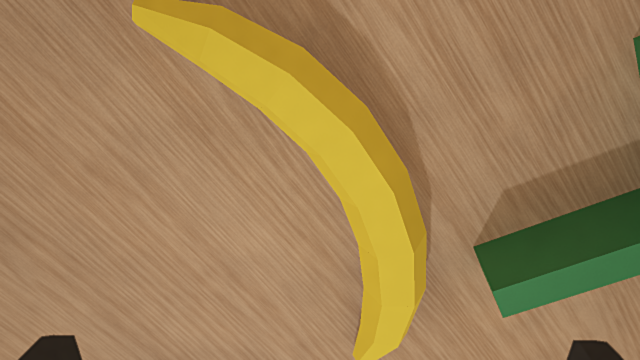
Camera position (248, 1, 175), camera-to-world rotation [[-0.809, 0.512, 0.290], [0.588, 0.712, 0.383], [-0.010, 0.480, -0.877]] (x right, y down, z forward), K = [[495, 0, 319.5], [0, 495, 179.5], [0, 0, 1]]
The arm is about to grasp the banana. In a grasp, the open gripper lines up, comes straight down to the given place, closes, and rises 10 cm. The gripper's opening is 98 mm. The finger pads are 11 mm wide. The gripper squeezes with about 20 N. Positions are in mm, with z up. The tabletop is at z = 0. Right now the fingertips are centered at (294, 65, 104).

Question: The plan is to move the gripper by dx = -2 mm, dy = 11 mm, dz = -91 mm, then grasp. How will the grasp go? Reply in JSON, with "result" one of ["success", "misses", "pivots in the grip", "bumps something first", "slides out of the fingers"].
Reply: {"result": "slides out of the fingers"}

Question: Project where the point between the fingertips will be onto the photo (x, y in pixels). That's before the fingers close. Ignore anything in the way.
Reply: (346, 174)

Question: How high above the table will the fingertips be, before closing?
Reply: 14 mm

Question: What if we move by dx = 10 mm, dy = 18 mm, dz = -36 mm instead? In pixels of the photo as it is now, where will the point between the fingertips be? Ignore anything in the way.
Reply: (331, 305)
